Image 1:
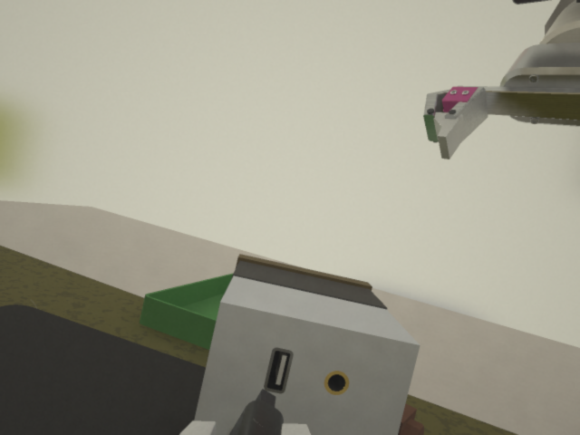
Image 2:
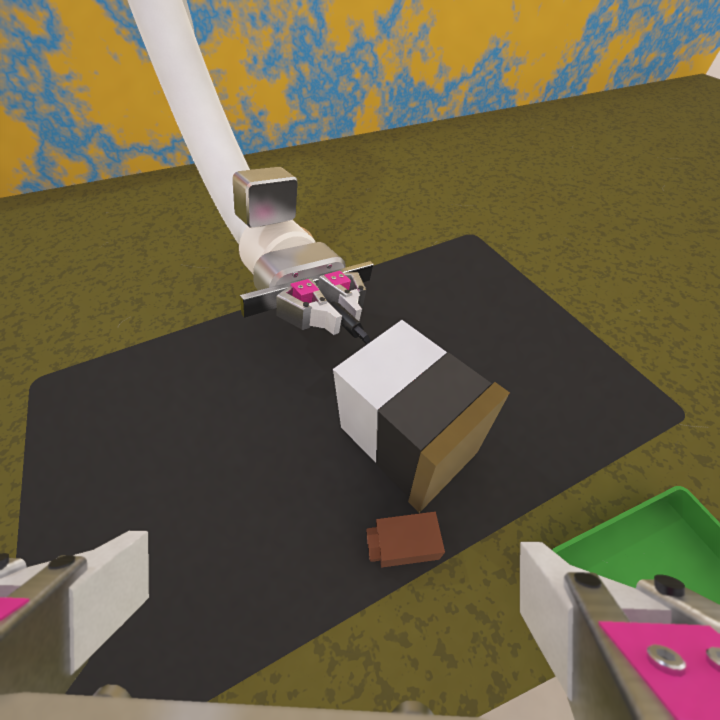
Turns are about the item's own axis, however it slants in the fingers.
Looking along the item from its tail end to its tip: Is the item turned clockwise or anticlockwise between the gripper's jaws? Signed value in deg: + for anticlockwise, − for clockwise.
-31
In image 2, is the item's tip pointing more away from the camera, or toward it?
toward
